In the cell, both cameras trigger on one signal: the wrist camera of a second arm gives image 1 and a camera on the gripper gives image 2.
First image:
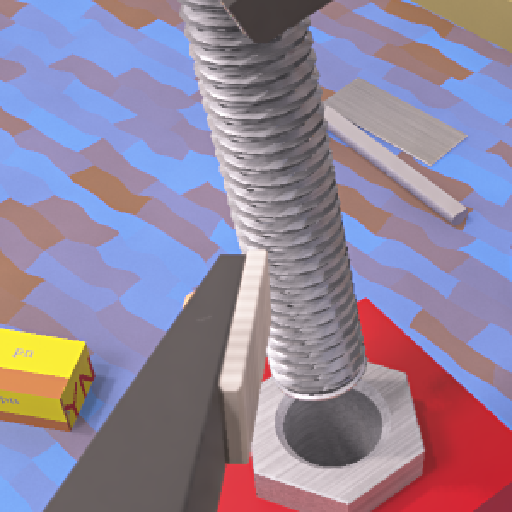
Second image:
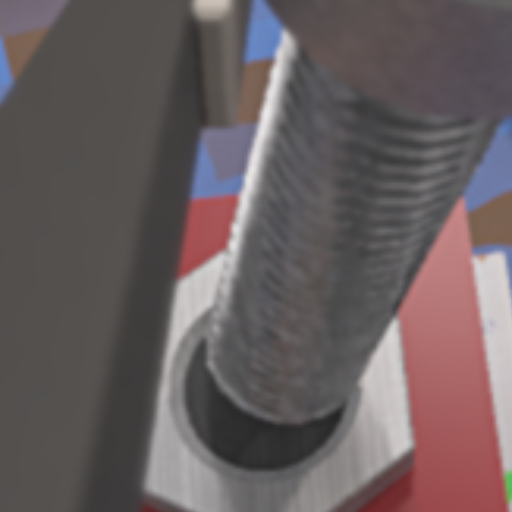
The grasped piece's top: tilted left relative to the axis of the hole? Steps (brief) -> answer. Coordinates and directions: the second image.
Bottom at (287, 343)
50 mm back along its center line: (357, 168)
If it were straight, that would be at (251, 186)
The difference has a component of 106.9 px right
At about 10.81 px/mm, that's 106.9 / 10.81 = 9.9 mm
Its top leans asin(9.9 / 50) = 11° that way, so its bottom points left
So: No

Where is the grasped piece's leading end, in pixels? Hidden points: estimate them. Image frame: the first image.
(319, 369)

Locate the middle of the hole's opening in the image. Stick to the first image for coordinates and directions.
(333, 420)

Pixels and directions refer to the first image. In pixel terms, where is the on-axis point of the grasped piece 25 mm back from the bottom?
(299, 274)

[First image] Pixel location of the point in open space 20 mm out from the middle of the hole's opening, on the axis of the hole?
(332, 361)

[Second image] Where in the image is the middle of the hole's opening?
(265, 382)

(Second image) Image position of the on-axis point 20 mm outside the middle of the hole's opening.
(251, 335)

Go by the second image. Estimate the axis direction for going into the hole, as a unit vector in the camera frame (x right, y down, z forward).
[0.00, 0.52, 0.85]

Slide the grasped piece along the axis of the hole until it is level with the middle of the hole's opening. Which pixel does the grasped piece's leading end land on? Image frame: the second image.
(294, 375)

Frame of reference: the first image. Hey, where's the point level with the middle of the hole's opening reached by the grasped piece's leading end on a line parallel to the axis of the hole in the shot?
(320, 409)
